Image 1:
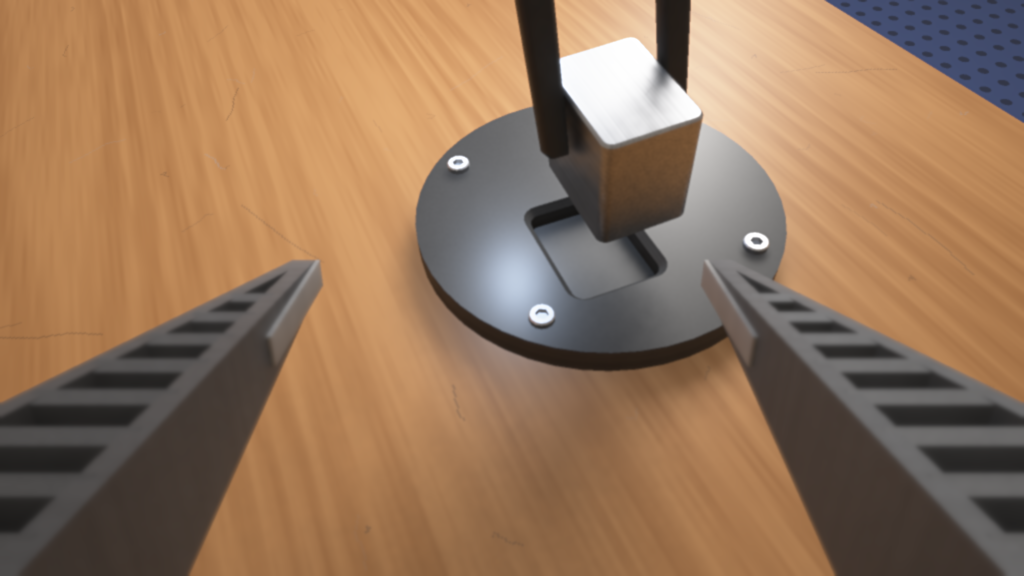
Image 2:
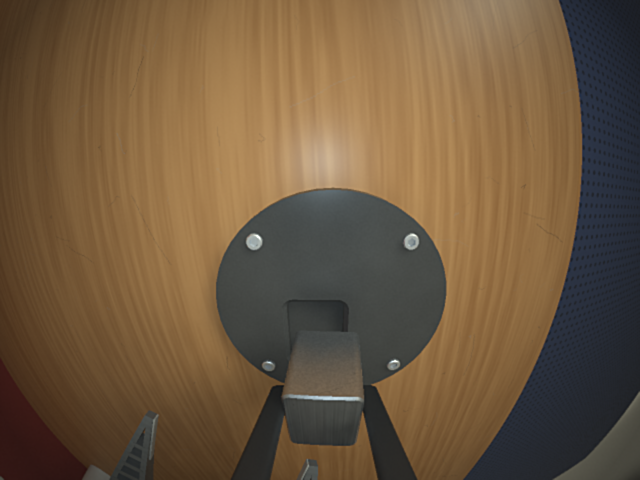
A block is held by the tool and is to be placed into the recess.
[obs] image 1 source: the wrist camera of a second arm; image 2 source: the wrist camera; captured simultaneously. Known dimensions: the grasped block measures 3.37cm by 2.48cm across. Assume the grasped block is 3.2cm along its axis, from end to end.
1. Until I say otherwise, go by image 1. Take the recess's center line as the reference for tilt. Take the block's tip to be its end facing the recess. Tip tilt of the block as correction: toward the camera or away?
As correction, the tip should be tilted 5° toward the camera.
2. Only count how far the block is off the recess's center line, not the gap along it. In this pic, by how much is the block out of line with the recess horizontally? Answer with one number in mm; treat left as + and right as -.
-4.5 mm
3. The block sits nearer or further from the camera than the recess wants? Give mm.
Further, 2.3 mm.
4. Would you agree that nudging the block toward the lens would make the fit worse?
No
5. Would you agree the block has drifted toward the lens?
No
